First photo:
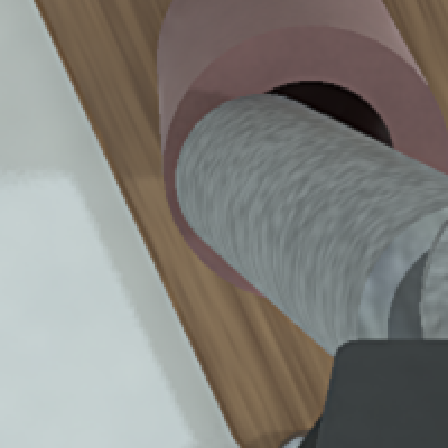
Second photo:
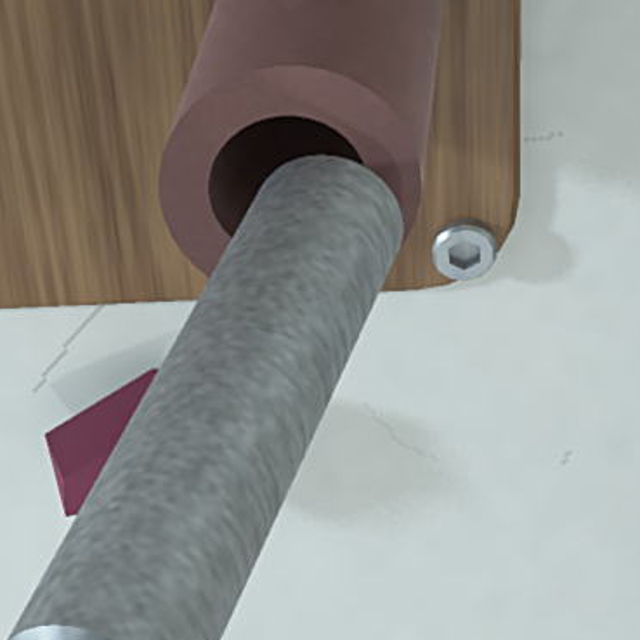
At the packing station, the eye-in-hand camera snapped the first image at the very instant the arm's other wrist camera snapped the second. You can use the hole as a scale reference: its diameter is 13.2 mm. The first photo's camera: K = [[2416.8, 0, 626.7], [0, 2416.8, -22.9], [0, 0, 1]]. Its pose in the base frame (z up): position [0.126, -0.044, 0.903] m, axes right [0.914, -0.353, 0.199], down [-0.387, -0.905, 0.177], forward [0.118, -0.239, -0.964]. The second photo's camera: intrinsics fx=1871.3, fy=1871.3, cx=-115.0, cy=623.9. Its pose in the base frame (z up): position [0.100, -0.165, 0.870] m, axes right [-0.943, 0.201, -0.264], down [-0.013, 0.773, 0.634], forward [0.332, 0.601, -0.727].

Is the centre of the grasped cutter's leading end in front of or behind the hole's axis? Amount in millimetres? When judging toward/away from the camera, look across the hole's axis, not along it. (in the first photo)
1 mm in front

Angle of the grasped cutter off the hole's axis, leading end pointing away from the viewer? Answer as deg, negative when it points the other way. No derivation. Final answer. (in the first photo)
5

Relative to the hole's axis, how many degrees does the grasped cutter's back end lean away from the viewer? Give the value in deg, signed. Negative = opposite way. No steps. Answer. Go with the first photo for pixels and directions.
-5

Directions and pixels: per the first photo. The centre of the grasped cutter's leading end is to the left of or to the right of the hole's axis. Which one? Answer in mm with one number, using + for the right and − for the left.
-4

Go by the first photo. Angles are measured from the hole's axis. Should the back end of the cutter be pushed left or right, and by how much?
Left, 10°

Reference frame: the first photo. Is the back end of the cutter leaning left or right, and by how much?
Right, 10°
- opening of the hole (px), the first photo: (308, 165)
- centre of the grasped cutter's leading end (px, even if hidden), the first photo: (256, 174)
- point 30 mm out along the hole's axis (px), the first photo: (342, 283)
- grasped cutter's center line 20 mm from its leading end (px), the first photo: (314, 213)
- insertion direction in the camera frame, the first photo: [-0.20, -0.18, 0.96]
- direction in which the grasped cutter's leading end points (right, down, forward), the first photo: [-0.34, -0.05, 0.94]
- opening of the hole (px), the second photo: (287, 189)
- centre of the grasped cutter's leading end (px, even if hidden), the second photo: (331, 214)
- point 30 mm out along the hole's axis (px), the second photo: (242, 382)
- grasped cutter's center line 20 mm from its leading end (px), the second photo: (261, 352)
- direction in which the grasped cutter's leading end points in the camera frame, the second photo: [0.42, -0.66, 0.62]
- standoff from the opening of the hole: 2 mm
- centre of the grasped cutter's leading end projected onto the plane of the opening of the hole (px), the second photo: (334, 202)
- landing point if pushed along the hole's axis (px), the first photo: (254, 167)
